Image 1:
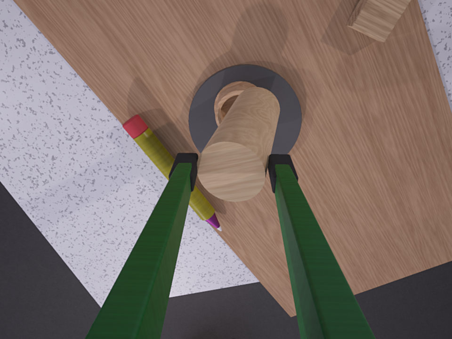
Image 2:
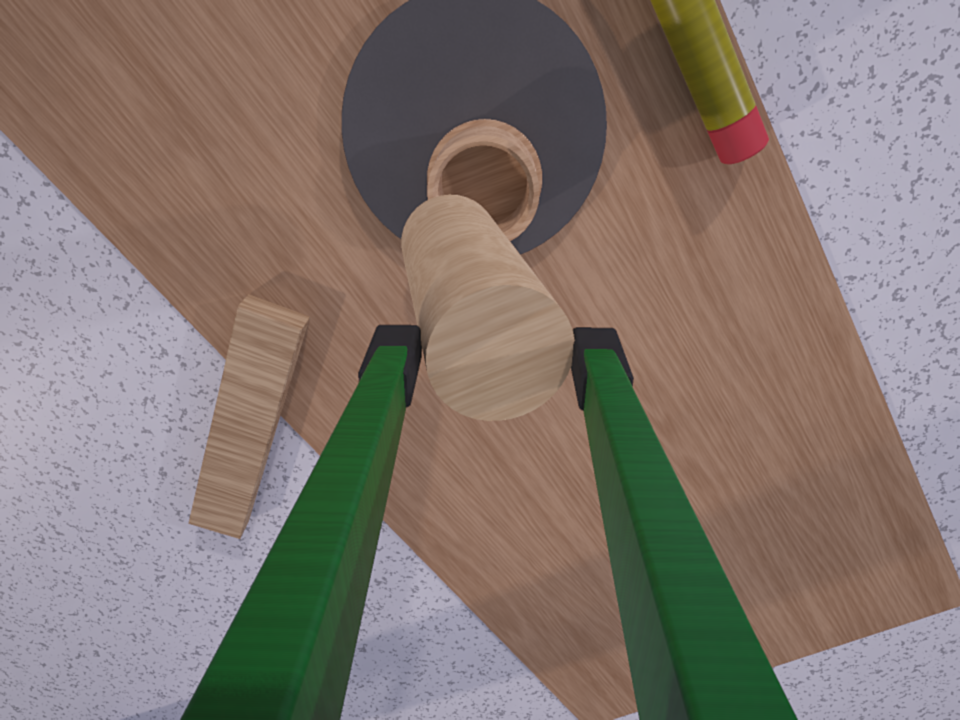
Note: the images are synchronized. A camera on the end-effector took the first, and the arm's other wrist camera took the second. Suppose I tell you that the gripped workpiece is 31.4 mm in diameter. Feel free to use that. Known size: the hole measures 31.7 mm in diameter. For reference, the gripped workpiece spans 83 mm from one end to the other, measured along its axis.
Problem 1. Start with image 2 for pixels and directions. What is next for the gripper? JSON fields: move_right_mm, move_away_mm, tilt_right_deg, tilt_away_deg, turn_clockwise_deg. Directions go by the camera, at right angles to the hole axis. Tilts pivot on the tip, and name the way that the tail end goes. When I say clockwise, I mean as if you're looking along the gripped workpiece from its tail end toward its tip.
{"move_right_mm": 8.4, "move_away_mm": -12.6, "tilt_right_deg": -11, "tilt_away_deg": 4, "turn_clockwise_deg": 0}
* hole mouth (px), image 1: (240, 115)
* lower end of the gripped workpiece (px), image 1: (256, 110)
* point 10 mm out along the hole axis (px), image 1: (240, 120)
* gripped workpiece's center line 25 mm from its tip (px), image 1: (250, 124)
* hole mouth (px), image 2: (483, 194)
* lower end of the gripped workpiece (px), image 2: (449, 243)
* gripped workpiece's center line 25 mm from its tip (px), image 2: (460, 267)
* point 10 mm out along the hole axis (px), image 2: (482, 201)
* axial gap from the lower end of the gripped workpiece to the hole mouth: 19.9 mm
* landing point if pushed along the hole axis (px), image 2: (453, 225)
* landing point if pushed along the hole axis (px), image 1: (254, 101)
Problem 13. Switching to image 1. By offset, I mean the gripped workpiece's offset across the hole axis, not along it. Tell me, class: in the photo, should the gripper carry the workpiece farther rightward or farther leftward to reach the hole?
It should carry it farther leftward.
